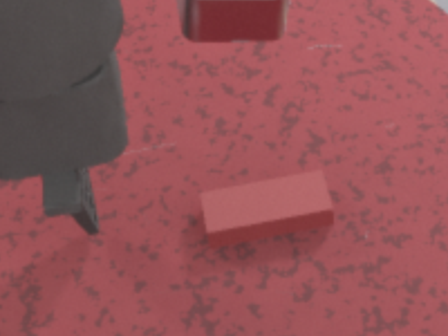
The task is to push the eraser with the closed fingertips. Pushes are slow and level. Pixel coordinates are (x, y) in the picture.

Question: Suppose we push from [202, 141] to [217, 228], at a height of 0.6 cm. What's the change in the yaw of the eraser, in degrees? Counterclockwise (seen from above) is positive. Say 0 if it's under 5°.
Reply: 35
